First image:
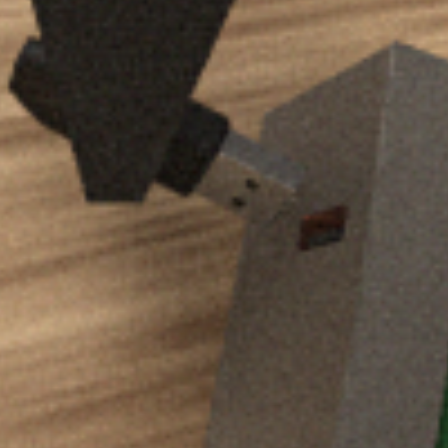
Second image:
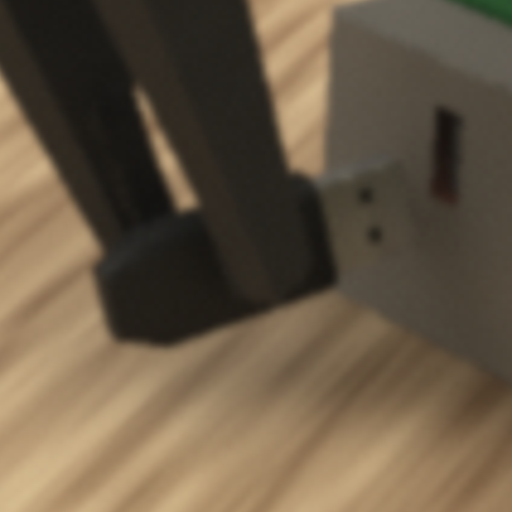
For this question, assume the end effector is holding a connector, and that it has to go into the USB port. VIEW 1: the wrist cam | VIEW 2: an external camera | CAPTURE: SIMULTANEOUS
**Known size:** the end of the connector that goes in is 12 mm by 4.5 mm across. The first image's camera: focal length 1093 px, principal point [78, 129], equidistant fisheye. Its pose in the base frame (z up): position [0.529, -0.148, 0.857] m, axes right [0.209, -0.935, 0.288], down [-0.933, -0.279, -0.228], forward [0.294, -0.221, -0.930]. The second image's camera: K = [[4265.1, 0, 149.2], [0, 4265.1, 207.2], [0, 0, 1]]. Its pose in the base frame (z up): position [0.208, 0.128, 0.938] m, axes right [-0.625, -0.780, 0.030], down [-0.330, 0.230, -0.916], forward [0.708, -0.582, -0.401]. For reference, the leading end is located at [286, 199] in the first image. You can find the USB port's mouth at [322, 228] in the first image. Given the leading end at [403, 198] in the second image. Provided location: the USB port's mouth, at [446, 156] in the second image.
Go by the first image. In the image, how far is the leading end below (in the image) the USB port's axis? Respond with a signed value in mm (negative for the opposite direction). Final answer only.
-2.4
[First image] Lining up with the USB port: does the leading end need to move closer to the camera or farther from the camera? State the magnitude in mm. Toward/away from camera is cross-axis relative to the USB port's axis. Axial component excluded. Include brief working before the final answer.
The first image: leading end at [286, 199], USB port at [322, 228]
The second image: leading end at [403, 198], USB port at [446, 156]
Let g be the gap along the axis, d the offset away from the first image's camera, and s the offset downward in the first image
s ≈ -2.4 mm
In the first image it looks 5.9 mm out along the axis: 0.89 g + 0.45 d = 5.9
In the second image it looks 3.4 mm across the axis (down is positive): 0.68 d + 0.73 s = 3.4
Solving: g = 2.8 mm, d = 7.6 mm
So: Closer, 7.6 mm
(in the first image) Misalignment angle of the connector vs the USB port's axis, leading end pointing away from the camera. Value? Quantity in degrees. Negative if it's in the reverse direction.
-15
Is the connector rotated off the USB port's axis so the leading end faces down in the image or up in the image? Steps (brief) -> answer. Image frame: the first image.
Leading end at [286, 199]
30 mm back along its center line: [92, 100]
If it were straight, that would be at [83, 139]
The difference has a component of 41.0 px up in the image
At about 7.48 px/mm, that's 41.0 / 7.48 = 5.5 mm
Its rear end leans asin(5.5 / 30) = 11° that way, so its leading end points down in the image
So: Down
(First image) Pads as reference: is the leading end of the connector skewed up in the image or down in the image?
Down
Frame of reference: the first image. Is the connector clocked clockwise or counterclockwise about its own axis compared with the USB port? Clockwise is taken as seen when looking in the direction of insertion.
Counterclockwise
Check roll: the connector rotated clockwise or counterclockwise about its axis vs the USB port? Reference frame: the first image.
Counterclockwise
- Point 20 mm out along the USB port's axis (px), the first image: [185, 189]
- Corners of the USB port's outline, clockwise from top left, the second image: [435, 103], [463, 116], [457, 209], [430, 196]
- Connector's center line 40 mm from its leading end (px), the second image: [116, 300]
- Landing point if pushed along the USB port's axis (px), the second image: [419, 193]
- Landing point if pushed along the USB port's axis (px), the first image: [303, 204]
